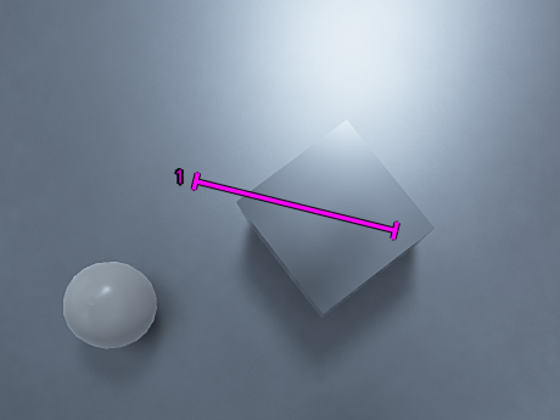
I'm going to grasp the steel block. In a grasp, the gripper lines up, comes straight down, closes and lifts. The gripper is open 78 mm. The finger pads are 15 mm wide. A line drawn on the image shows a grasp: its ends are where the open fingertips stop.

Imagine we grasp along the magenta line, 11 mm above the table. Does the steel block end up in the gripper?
No.
